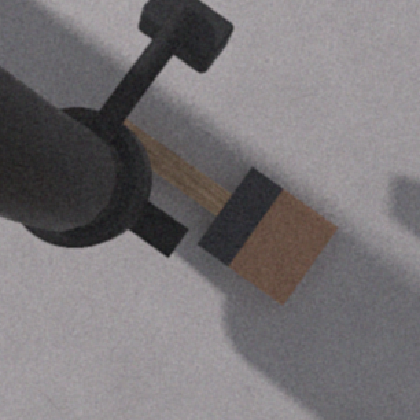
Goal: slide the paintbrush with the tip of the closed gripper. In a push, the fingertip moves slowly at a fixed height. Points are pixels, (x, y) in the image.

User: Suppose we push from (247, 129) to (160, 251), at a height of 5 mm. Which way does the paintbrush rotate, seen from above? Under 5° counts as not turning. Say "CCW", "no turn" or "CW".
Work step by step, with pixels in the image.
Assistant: In the image, it goes mostly down.
The center of mass is at (231, 210).
The push's line passes left of the center of mass.
Pushing down, left of the center of mass, turns it counterclockwise.
Answer: CCW
